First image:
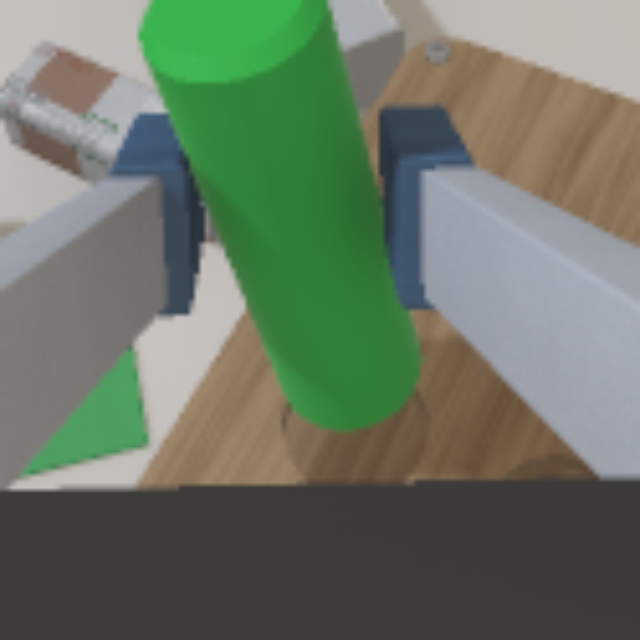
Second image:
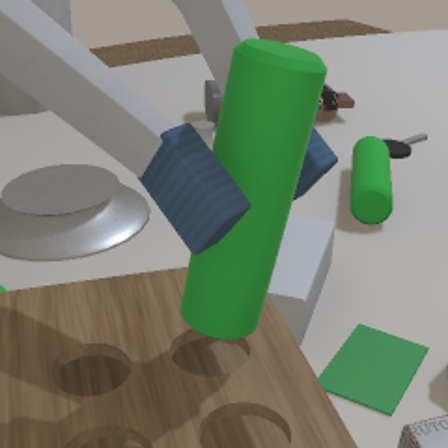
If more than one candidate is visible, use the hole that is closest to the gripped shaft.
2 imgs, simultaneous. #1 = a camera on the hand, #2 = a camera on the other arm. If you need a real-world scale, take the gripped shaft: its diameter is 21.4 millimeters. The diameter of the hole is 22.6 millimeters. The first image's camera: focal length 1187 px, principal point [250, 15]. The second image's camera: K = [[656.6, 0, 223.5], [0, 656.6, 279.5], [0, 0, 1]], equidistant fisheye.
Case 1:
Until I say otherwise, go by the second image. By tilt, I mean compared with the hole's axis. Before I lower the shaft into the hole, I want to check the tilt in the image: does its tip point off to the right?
No

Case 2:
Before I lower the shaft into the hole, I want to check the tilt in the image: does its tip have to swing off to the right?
Yes

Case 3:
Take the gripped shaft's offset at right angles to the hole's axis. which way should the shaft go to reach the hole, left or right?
left

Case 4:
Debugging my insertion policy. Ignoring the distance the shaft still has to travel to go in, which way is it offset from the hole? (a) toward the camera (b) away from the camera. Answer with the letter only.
a

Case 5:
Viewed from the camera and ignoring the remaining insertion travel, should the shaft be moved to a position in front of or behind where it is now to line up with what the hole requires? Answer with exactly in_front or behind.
behind

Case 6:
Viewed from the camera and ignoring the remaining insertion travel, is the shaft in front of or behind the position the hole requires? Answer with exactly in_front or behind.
in_front
